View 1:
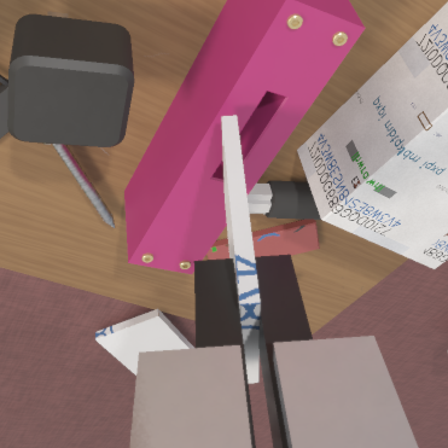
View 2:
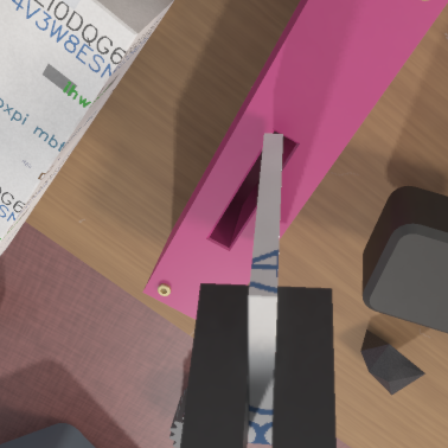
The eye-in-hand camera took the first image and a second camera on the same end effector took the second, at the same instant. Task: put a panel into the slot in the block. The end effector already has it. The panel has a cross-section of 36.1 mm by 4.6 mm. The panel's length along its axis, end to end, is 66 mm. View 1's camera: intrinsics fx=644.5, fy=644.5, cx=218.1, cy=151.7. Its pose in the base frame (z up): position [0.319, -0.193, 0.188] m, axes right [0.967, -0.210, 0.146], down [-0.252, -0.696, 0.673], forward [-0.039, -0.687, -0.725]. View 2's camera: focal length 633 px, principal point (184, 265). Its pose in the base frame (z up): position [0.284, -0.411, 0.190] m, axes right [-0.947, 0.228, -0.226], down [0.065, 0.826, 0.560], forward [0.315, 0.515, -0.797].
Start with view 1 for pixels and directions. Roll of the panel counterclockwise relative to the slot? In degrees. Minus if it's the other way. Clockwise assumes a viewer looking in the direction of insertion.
28
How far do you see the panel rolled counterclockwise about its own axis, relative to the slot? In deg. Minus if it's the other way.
28
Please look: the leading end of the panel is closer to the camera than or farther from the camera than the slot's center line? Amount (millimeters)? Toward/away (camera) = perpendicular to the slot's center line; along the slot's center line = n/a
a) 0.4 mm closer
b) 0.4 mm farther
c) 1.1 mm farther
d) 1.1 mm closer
c
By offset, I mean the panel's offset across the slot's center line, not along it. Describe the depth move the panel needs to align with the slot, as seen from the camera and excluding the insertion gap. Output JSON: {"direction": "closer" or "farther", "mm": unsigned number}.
{"direction": "closer", "mm": 1.1}
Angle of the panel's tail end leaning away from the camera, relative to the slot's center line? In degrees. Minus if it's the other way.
-1
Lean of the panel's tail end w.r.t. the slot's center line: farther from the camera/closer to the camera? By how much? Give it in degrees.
Closer, 1 degree
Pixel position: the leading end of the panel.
(230, 159)
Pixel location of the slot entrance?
(247, 140)
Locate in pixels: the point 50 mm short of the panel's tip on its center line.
(244, 292)
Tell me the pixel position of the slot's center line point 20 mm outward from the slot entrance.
(259, 184)
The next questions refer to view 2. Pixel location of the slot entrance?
(249, 194)
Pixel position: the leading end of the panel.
(271, 198)
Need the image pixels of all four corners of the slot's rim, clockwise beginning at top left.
(274, 131), (296, 144), (228, 249), (208, 238)
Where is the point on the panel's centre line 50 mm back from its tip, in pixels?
(264, 320)
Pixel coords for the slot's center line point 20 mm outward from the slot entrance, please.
(238, 232)
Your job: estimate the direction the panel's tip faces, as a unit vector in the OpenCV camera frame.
[0.14, -0.57, 0.81]
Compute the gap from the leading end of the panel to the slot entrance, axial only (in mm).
5.6 mm
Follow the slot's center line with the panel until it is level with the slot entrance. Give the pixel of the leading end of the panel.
(274, 188)
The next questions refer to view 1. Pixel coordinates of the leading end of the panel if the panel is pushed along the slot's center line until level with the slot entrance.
(227, 147)
